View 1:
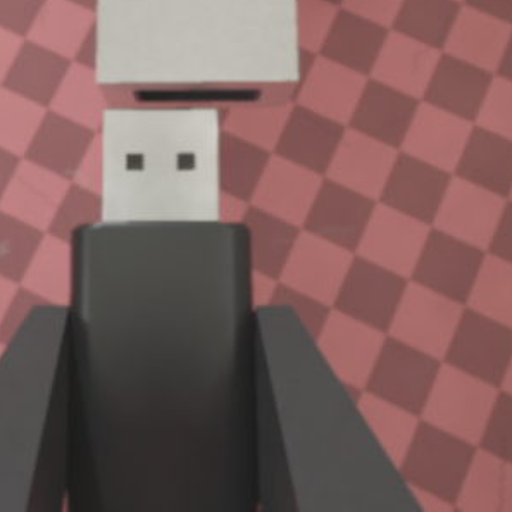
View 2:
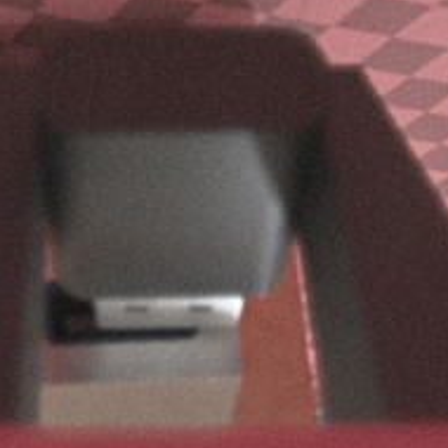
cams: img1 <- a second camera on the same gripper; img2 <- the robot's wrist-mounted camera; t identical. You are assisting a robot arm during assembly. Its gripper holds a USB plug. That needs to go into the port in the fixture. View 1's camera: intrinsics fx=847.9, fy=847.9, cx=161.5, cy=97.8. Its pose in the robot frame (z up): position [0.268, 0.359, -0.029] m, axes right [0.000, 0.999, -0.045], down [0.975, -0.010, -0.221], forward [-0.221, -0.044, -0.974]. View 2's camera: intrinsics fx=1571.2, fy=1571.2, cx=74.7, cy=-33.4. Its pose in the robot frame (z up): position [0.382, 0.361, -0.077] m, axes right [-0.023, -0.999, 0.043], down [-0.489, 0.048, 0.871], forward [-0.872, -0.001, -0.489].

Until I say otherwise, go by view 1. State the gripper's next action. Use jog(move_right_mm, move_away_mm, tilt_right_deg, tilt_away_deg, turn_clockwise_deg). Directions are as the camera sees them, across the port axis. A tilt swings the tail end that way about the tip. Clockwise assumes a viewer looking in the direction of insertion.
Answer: jog(4.0, 0.0, 0, 0, -3)
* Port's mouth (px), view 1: (197, 95)
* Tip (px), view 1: (160, 112)
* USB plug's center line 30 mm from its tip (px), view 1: (162, 407)
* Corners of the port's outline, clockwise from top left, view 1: (138, 91), (255, 89), (253, 100), (141, 101)
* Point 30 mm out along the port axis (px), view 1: (199, 388)
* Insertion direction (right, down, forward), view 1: [0.00, -0.98, 0.22]
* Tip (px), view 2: (166, 302)
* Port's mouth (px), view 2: (120, 309)
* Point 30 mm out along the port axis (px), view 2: (121, 183)
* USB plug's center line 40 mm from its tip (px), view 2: (178, 114)
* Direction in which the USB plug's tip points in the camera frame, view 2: [0.03, 0.49, 0.87]
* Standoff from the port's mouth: 1.8 mm
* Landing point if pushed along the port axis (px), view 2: (165, 308)
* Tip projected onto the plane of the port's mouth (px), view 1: (160, 95)
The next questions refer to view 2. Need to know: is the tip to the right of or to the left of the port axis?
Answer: Right
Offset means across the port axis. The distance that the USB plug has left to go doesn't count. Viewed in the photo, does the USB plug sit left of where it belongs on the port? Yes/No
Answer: No
